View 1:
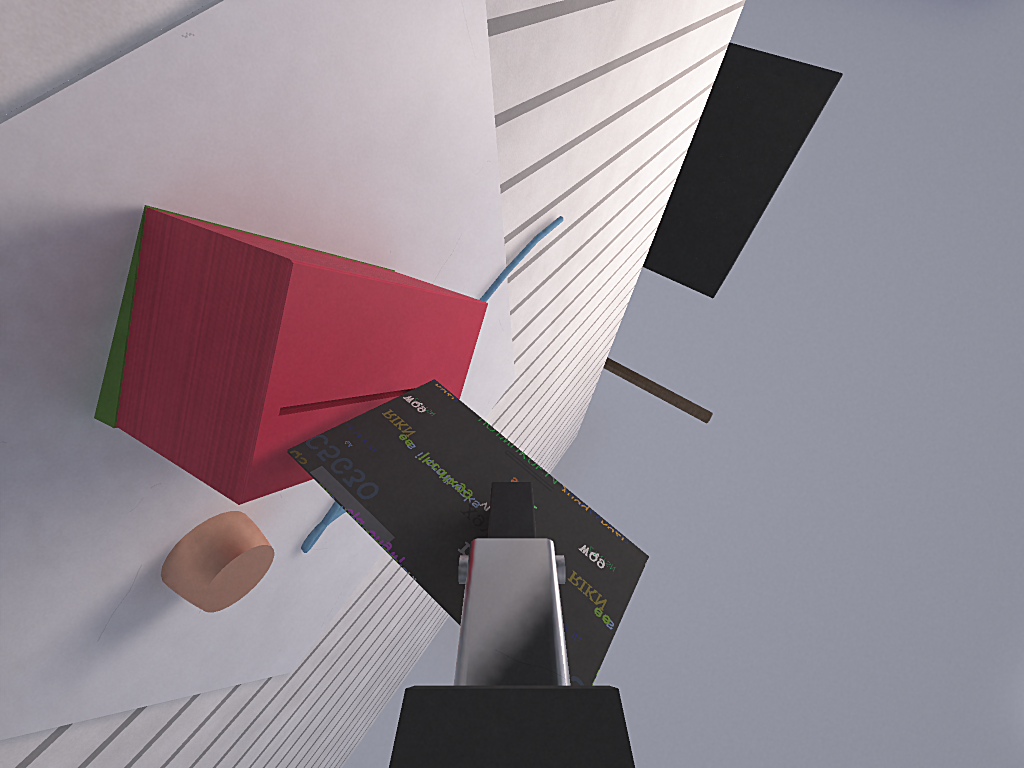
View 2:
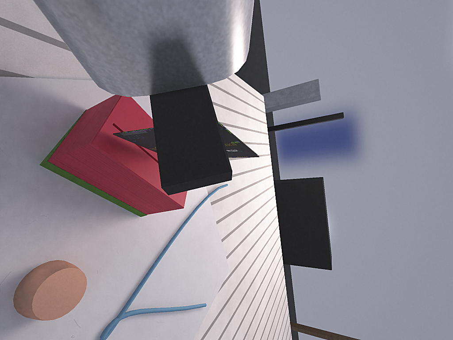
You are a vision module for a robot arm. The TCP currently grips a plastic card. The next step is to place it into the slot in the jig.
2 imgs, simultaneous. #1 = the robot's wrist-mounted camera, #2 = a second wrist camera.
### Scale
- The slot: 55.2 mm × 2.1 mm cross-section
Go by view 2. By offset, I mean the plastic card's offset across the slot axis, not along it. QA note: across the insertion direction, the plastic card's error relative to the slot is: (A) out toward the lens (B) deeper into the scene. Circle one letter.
A
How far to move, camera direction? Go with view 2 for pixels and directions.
1 mm away from the camera.
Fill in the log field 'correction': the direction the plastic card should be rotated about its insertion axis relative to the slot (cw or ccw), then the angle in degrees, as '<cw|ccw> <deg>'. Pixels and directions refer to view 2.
cw 18
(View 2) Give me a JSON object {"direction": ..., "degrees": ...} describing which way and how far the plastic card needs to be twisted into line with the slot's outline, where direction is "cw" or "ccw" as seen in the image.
{"direction": "cw", "degrees": 18}
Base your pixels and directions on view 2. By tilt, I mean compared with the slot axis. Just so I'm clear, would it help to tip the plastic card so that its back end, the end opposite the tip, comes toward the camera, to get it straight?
No
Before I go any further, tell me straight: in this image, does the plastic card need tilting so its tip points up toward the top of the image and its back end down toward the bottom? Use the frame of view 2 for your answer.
No
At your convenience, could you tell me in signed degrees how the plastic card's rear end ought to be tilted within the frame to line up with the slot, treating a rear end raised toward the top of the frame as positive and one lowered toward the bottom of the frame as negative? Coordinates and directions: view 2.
+9°
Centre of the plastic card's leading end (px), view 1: [372, 409]
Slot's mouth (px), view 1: [359, 399]
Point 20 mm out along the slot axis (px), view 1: [415, 425]
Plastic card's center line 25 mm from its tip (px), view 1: [434, 465]
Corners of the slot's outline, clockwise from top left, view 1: [281, 407], [414, 388], [412, 393], [279, 415]
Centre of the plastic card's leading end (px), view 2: [146, 147]
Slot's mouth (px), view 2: [141, 148]
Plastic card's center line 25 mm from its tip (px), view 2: [167, 146]
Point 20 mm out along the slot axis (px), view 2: [160, 141]
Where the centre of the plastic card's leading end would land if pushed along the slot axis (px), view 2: [141, 149]
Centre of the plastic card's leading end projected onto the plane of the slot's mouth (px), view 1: [359, 403]
